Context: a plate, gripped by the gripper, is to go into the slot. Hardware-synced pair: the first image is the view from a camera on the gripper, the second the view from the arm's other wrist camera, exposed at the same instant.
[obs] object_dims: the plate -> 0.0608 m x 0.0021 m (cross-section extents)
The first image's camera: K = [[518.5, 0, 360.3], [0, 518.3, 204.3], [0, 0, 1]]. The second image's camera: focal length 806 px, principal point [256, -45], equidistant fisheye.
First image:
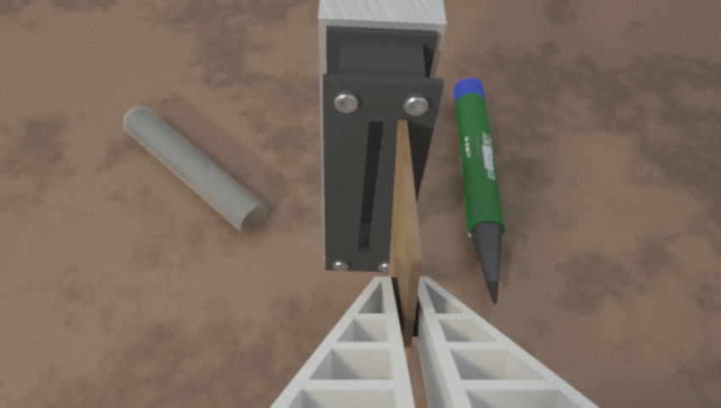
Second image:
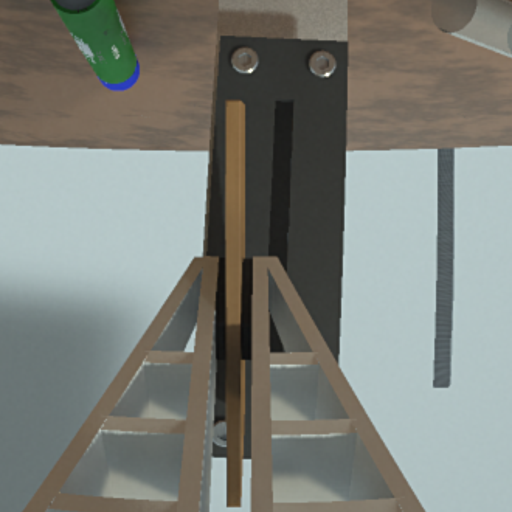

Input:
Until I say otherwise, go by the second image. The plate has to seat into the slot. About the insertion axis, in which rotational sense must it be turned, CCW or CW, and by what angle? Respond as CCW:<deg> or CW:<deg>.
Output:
CW:3
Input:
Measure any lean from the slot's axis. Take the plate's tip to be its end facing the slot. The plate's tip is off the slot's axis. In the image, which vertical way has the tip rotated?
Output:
Up
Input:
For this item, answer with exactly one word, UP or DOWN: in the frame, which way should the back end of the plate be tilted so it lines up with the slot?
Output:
UP
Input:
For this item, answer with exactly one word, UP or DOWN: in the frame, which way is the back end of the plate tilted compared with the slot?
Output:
DOWN
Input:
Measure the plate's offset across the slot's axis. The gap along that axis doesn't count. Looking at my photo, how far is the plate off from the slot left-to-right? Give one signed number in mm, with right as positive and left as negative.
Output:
-8 mm
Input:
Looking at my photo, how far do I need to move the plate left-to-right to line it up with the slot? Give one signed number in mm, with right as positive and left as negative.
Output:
+8 mm
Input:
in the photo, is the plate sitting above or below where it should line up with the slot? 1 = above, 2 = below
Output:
2
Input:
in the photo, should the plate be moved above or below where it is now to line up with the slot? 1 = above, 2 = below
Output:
1
